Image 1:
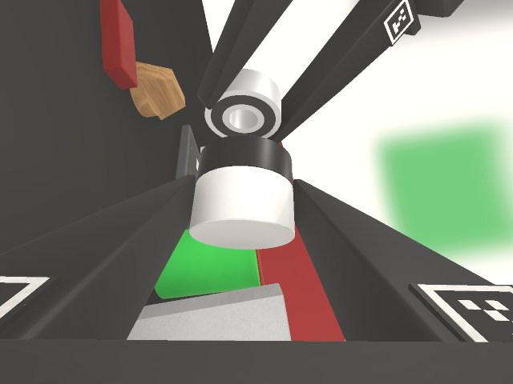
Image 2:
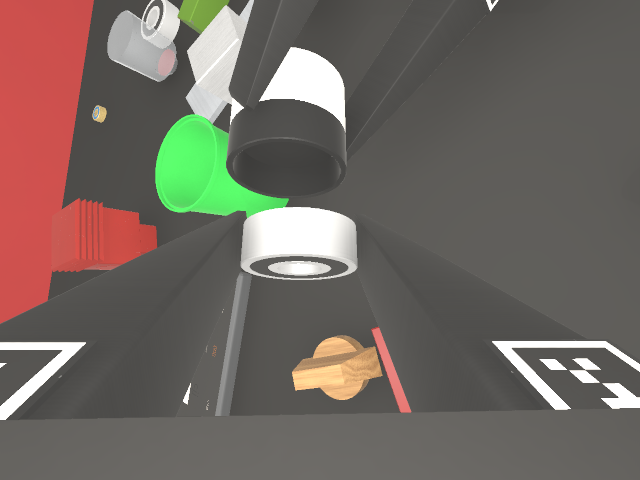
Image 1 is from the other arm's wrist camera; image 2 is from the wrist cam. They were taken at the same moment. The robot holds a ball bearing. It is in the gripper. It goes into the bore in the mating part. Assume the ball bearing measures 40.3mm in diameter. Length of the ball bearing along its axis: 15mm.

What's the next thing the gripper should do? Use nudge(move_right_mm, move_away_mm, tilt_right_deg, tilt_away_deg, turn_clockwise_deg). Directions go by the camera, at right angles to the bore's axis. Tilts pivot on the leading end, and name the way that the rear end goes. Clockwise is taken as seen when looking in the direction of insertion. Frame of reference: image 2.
nudge(-5.4, 1.9, 0, 0, 0)
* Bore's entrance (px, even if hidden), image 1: (246, 163)
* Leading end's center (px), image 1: (243, 119)
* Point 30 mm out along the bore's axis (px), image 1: (248, 117)
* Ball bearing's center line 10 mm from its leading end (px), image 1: (244, 105)
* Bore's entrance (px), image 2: (287, 173)
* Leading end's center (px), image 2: (300, 229)
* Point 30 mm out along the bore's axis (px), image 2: (284, 247)
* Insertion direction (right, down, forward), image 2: [0.00, -0.95, 0.31]
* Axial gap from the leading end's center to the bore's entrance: 23.6 mm
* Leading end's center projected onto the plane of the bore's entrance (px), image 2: (301, 172)
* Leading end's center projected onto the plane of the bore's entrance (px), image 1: (241, 157)
